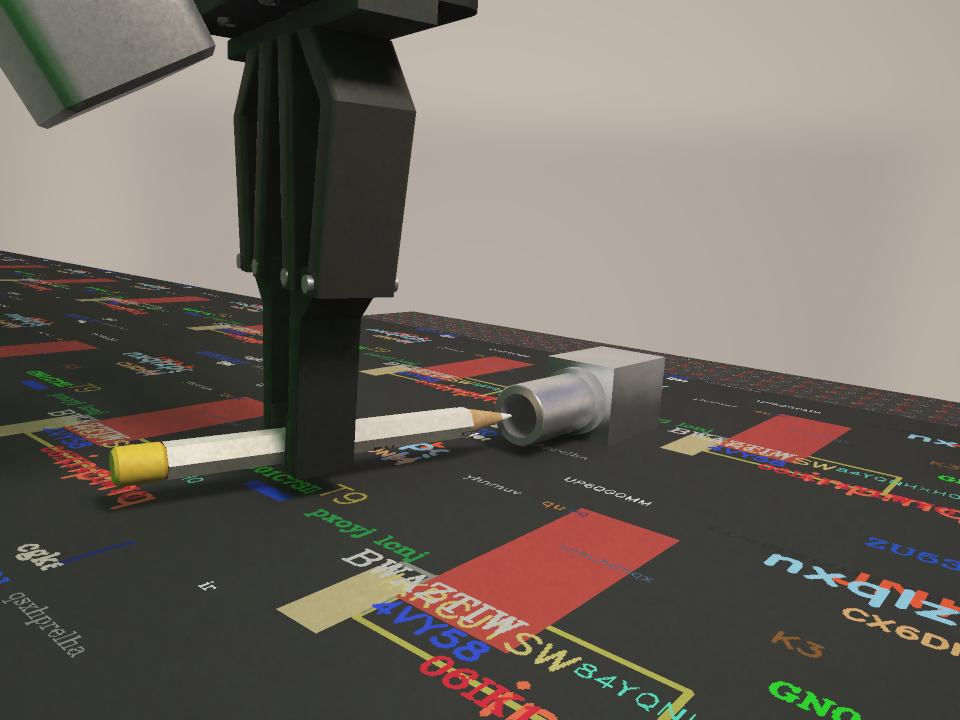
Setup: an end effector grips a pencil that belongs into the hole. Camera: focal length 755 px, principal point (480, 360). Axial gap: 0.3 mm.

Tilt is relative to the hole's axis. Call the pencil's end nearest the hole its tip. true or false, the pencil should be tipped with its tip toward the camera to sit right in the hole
false

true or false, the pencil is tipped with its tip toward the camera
true

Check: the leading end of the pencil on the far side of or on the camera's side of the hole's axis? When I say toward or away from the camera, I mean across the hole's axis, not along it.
Far side

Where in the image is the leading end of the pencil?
(510, 415)

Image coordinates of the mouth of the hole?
(518, 415)

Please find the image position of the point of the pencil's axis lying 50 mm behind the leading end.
(382, 432)

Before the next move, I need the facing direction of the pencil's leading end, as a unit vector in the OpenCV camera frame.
[0.83, -0.06, 0.56]

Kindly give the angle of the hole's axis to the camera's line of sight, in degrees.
39 degrees

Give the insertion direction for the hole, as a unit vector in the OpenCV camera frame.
[0.64, -0.11, 0.76]

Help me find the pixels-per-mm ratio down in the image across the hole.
2.9

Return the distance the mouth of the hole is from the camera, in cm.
26.5 cm

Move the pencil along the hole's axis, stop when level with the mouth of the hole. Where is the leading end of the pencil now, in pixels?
(511, 415)
